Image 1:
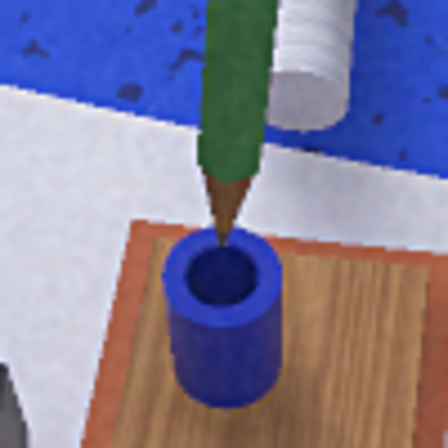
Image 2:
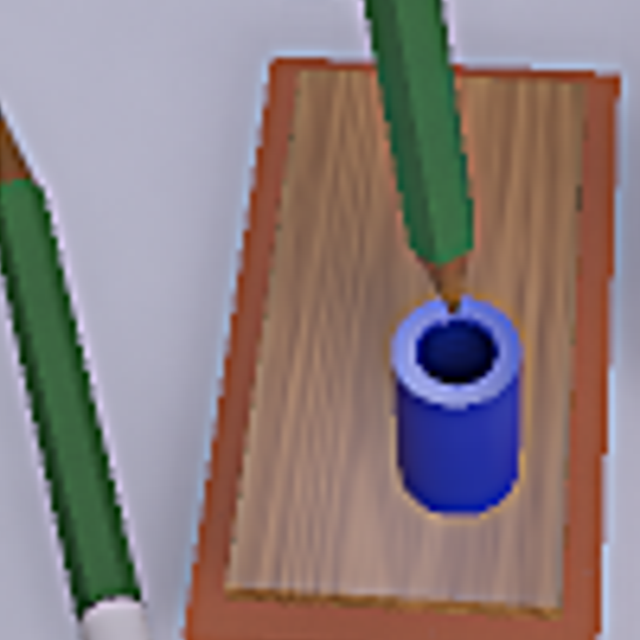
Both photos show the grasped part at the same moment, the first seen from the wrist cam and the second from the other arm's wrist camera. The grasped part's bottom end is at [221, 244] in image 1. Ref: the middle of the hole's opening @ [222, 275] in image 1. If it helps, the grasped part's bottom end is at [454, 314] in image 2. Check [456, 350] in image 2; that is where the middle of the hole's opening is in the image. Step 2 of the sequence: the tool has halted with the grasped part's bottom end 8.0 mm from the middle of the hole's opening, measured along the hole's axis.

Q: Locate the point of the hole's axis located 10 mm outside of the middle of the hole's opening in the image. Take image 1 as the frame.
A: [220, 237]
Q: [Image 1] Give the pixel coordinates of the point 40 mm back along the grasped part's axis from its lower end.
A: [240, 36]
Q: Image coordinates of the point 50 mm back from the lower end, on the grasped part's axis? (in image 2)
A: [417, 82]
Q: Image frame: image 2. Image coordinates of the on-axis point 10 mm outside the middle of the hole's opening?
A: [455, 304]
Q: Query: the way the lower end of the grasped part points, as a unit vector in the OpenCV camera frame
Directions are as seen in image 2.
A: [0.09, 0.63, 0.77]
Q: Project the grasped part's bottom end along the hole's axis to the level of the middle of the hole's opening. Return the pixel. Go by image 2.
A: [455, 350]
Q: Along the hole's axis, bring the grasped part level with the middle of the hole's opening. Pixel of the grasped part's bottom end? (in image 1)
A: [223, 274]
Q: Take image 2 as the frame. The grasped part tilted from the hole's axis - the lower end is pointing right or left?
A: right
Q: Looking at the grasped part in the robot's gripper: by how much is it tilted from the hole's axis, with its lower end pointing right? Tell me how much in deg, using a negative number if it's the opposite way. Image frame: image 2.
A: +4
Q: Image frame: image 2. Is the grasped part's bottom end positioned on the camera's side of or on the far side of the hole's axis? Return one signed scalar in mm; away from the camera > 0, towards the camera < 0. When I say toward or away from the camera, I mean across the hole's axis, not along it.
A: -0.1
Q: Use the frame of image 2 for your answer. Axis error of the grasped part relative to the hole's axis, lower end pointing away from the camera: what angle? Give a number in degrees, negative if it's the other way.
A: +5
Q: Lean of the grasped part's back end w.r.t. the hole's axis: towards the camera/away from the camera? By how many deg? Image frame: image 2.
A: towards, 5°
